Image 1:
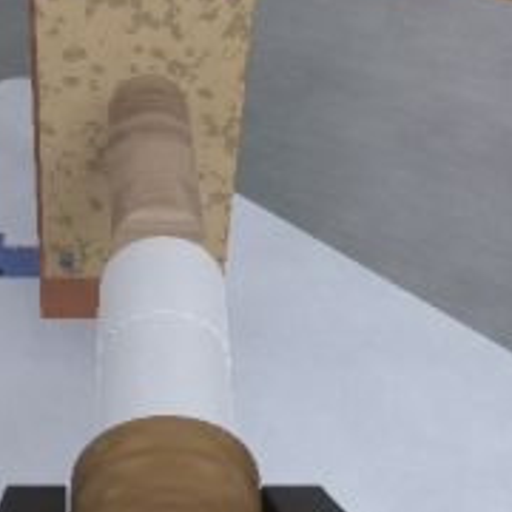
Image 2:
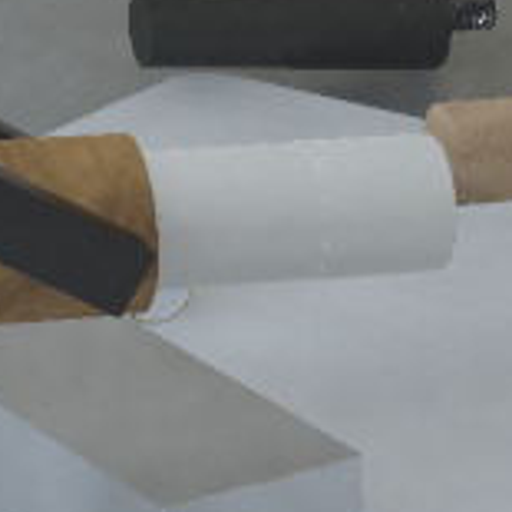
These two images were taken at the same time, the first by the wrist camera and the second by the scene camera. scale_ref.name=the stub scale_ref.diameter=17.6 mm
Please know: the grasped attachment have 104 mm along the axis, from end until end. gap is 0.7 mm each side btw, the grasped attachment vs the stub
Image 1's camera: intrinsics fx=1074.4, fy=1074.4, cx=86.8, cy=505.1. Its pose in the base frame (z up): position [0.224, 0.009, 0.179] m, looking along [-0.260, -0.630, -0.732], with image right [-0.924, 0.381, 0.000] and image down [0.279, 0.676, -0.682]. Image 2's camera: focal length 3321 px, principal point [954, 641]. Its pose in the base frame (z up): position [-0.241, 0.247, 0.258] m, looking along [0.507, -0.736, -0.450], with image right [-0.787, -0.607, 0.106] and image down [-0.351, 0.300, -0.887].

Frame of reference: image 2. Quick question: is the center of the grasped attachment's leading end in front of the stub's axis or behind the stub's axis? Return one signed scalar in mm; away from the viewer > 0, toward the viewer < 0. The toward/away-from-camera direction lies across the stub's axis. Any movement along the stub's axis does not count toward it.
2.1
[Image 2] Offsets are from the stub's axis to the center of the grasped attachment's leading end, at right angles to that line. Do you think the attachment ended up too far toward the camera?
No
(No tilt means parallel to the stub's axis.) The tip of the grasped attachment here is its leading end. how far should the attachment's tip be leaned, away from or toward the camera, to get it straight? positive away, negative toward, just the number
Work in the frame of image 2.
+2°
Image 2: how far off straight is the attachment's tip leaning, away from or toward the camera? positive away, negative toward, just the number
-2°
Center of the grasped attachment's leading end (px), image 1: [161, 288]
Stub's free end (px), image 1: [158, 247]
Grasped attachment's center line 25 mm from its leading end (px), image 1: [162, 373]
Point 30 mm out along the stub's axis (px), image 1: [166, 349]
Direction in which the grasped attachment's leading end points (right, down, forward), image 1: [0.04, -0.73, 0.68]
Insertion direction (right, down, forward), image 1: [0.00, -0.73, 0.68]
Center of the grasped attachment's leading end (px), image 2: [433, 202]
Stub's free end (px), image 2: [441, 155]
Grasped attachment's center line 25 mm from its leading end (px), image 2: [292, 212]
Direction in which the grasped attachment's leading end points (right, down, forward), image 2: [0.88, -0.13, 0.46]
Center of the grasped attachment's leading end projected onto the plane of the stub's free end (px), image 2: [442, 202]
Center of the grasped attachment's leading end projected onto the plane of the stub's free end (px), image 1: [161, 284]
